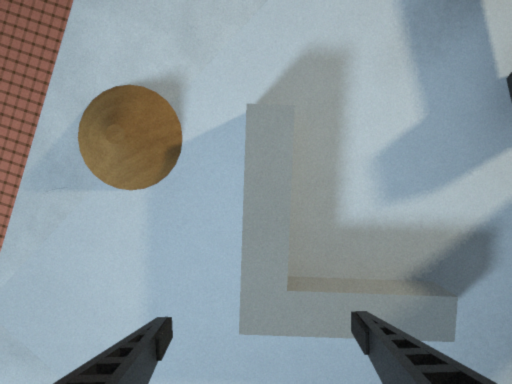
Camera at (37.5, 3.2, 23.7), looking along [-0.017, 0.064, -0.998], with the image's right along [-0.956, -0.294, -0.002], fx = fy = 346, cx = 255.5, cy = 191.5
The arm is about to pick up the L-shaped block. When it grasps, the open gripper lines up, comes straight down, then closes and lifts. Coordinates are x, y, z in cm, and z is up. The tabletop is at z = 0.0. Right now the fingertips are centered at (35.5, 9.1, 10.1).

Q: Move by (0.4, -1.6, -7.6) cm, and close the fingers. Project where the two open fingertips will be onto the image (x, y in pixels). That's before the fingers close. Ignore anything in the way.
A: (203, 246) and (319, 242)

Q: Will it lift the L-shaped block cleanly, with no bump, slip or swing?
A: Yes
